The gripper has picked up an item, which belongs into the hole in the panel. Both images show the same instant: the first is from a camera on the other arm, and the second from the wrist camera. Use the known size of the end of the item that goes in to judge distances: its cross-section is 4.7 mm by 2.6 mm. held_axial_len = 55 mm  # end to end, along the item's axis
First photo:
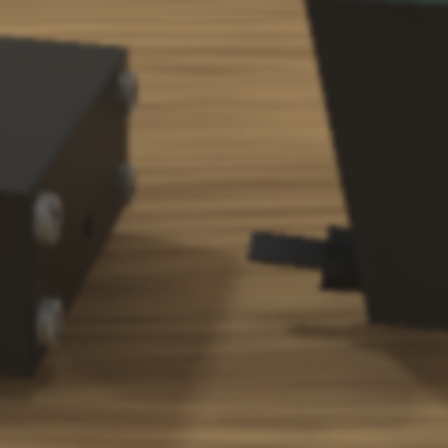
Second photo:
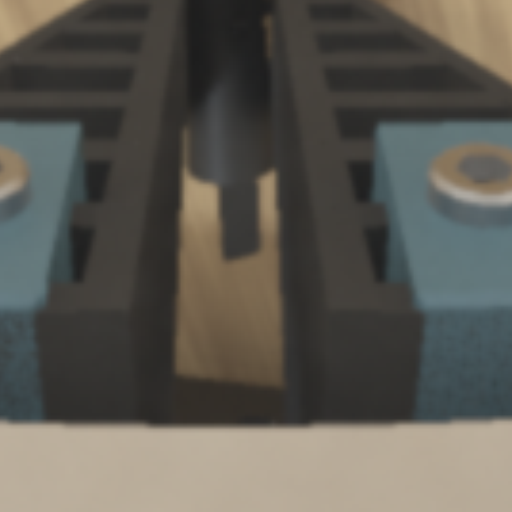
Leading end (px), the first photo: (248, 248)
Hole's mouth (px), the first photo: (88, 226)
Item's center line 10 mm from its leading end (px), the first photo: (317, 256)
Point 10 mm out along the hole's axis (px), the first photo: (155, 233)
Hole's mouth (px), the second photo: (255, 425)
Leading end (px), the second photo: (237, 254)
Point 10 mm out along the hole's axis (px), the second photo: (254, 360)
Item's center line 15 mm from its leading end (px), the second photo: (231, 132)
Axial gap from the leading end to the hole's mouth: 23.4 mm
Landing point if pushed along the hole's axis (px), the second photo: (240, 413)
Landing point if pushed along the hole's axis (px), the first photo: (91, 232)
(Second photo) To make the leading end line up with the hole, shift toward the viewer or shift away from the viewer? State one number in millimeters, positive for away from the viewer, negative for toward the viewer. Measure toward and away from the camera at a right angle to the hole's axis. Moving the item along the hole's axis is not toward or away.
-2.3
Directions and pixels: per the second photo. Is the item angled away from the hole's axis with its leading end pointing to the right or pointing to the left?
Right
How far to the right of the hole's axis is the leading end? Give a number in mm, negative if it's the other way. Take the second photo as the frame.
-1.8
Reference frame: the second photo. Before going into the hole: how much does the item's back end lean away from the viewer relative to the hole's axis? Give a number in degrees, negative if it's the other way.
2
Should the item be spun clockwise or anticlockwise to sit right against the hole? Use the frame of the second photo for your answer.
clockwise
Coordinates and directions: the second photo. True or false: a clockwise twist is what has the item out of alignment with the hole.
False
